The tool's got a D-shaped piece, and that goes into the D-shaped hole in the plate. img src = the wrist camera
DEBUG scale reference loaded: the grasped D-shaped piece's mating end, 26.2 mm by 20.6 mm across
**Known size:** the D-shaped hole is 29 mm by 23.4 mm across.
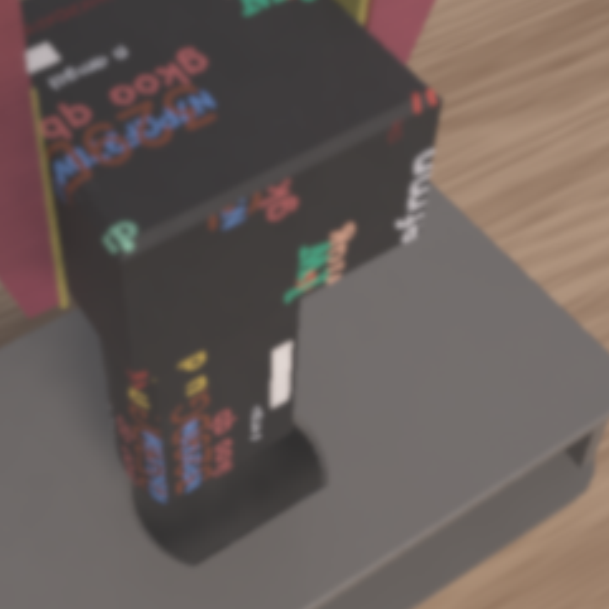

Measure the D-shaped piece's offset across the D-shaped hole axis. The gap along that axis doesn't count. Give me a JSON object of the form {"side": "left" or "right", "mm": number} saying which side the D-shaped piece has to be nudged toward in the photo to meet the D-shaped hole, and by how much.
{"side": "right", "mm": 2.9}
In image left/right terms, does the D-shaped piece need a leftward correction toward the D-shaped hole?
No
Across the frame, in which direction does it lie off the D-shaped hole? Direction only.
left
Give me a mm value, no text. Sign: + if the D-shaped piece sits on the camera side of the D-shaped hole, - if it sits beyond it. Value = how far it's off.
-3.0
